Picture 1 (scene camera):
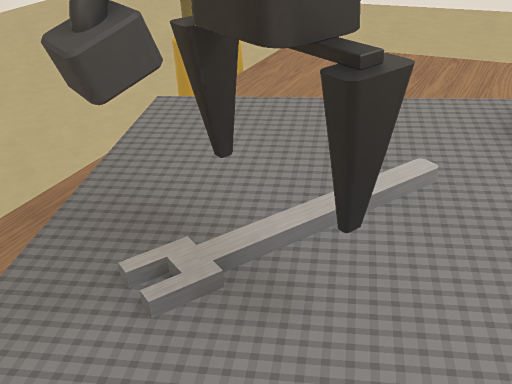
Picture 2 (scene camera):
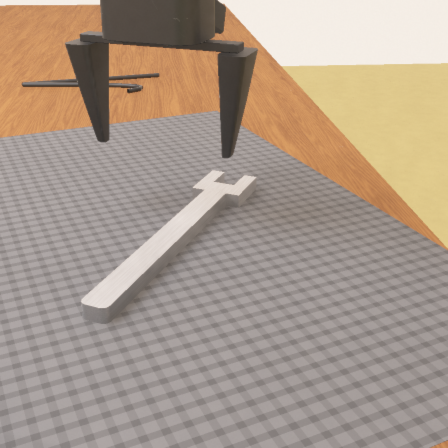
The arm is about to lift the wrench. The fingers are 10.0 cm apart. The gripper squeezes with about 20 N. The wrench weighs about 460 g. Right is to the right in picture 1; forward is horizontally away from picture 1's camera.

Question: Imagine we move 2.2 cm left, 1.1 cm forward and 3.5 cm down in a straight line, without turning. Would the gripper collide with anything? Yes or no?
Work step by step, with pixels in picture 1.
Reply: Path of the gripper's tip: [278, 187] to [241, 233]
Height above the table: 5.6 cm to 2.1 cm
Nothing is in the way.
Answer: No
